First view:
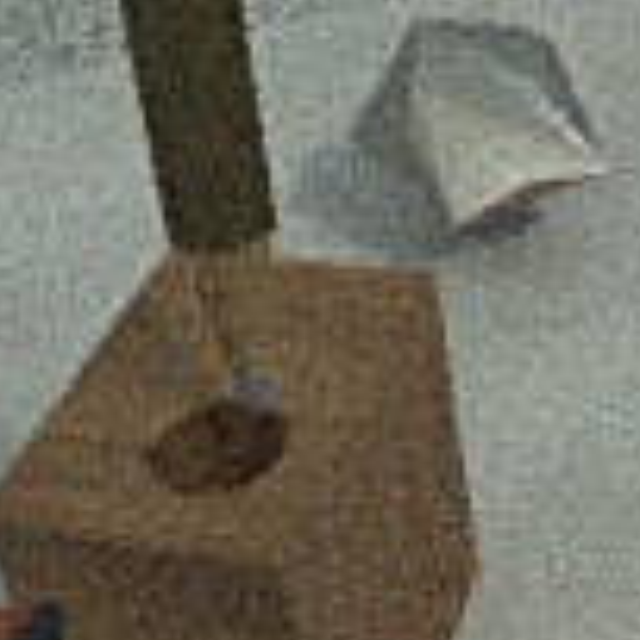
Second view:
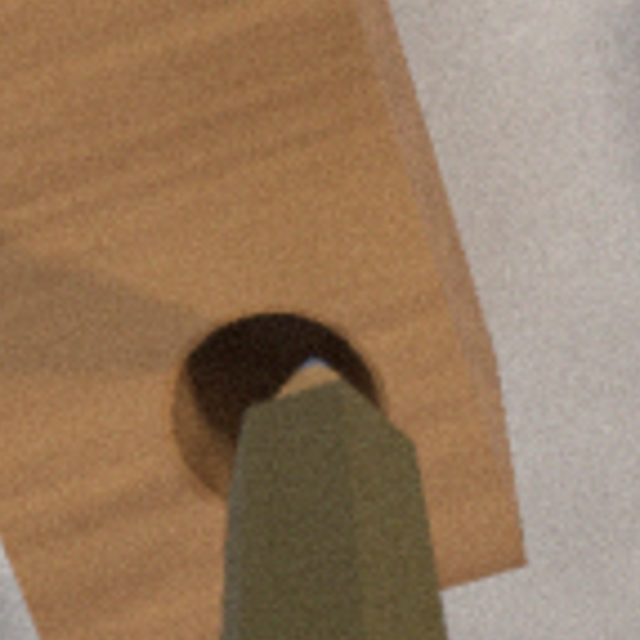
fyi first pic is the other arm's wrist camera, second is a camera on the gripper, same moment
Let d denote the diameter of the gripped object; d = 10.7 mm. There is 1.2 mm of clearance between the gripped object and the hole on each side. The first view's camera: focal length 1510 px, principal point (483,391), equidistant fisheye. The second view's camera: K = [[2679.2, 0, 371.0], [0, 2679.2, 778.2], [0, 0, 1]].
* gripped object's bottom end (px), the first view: (257,410)
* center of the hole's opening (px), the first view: (215,442)
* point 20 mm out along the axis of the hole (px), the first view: (166,270)
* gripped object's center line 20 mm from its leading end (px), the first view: (222,232)
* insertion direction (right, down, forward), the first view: [0.10, 0.76, 0.64]
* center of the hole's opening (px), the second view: (275,417)
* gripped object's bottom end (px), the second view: (314,368)
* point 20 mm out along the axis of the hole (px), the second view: (263,528)
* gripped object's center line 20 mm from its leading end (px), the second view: (320,465)
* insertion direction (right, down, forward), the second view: [0.00, -0.43, 0.90]
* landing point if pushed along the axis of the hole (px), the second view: (315,358)
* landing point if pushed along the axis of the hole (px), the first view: (261,427)
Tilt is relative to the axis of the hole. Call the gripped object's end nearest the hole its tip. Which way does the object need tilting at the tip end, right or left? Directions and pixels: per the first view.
Right
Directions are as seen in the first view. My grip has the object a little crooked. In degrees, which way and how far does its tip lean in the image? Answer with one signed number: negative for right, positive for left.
3°
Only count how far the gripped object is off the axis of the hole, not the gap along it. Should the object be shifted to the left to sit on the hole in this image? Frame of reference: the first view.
Yes
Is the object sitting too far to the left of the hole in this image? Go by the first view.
No
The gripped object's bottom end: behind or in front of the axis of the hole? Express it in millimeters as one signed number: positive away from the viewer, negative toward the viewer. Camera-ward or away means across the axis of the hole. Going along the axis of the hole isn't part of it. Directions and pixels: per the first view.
0.4
